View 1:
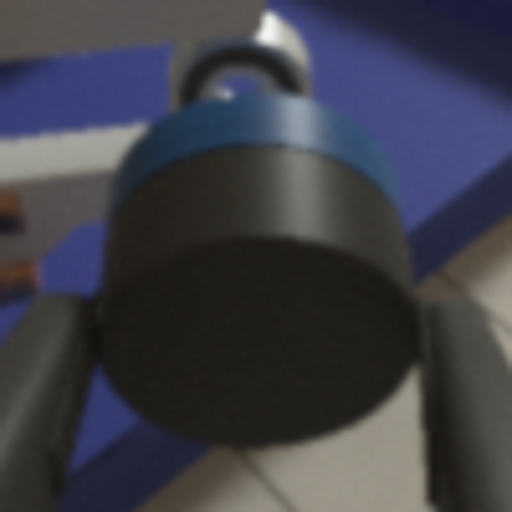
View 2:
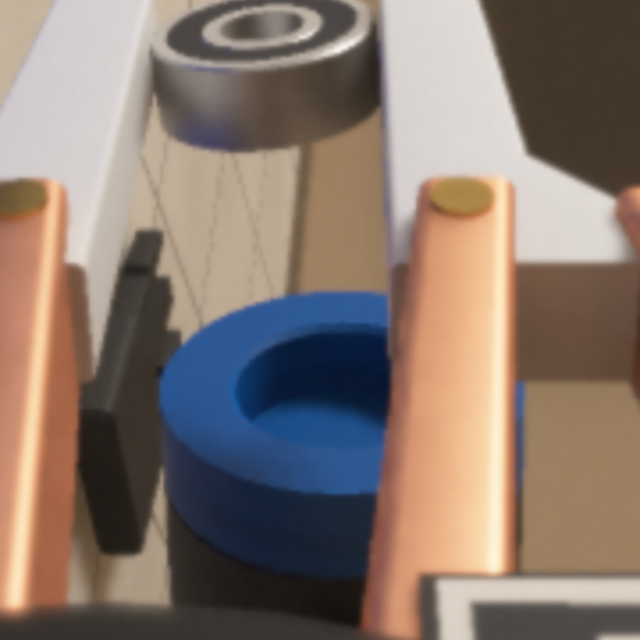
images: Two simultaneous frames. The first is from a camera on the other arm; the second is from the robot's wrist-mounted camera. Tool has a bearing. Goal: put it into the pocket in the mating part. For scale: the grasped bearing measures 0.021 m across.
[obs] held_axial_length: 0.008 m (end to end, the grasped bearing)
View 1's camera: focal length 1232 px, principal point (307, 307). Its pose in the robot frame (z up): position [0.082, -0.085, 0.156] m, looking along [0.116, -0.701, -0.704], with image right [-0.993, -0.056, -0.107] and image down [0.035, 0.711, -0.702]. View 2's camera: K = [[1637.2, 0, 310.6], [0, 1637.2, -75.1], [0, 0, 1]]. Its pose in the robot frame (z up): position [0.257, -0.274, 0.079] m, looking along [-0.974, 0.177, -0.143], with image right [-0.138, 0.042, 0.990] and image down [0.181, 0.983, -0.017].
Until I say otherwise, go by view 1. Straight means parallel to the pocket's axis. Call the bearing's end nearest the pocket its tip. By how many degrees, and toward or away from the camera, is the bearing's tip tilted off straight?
5 degrees, toward the camera.
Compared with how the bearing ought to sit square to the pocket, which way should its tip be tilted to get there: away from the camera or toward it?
Away from the camera
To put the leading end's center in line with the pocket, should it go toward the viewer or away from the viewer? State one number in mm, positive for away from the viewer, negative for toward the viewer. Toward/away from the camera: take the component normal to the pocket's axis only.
-6.3
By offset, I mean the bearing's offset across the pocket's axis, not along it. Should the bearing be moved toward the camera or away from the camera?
toward the camera
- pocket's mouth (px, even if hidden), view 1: (254, 210)
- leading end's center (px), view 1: (240, 100)
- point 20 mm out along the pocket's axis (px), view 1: (250, 110)
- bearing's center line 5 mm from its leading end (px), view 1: (239, 82)
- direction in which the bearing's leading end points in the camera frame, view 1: [0.05, 0.67, -0.74]
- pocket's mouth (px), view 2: (341, 381)
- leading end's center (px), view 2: (271, 104)
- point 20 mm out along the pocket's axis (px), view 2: (339, 198)
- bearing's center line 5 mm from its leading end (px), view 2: (265, 54)
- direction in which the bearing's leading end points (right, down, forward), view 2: [0.10, 0.95, 0.28]
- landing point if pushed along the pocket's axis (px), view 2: (278, 389)
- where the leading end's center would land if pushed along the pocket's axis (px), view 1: (244, 246)
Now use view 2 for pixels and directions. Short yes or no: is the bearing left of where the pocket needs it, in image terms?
Yes
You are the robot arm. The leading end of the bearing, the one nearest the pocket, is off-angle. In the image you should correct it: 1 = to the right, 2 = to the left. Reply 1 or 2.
2
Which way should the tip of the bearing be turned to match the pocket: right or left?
Left
